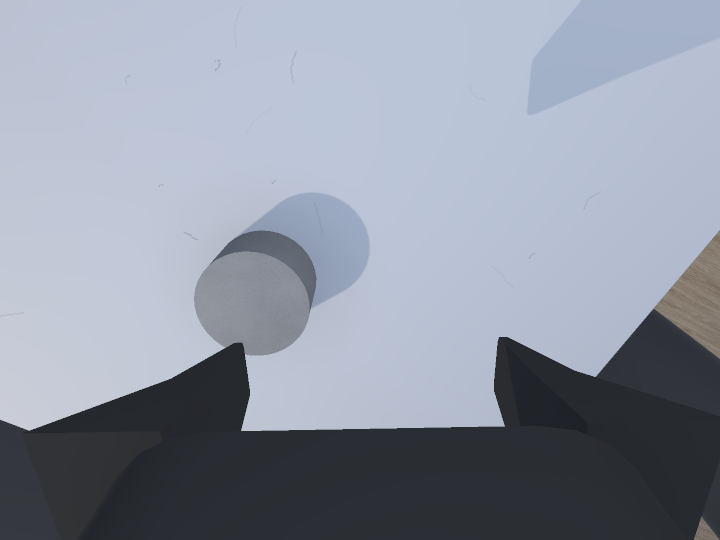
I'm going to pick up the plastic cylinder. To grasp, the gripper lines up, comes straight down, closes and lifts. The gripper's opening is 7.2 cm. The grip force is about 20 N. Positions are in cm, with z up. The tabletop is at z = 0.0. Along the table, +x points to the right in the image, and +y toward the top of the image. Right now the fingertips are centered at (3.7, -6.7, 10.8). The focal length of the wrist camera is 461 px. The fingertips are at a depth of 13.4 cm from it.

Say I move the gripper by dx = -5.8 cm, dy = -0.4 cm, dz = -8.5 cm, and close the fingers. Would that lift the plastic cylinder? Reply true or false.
true
